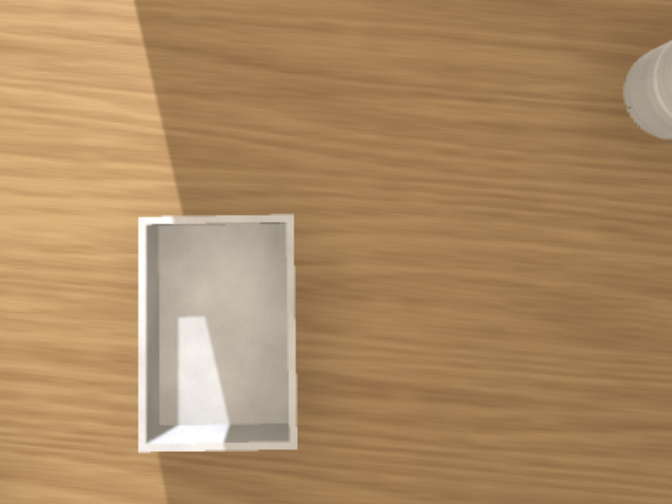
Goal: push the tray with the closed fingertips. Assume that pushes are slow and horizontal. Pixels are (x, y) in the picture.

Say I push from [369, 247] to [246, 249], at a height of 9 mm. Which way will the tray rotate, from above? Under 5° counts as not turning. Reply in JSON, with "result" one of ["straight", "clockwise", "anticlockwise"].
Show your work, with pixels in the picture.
In the picture, it goes mostly left.
The center of mass is at [221, 325].
The push's line passes above the center of mass.
Pushing left, above the center of mass, turns it counterclockwise.
Answer: {"result": "anticlockwise"}
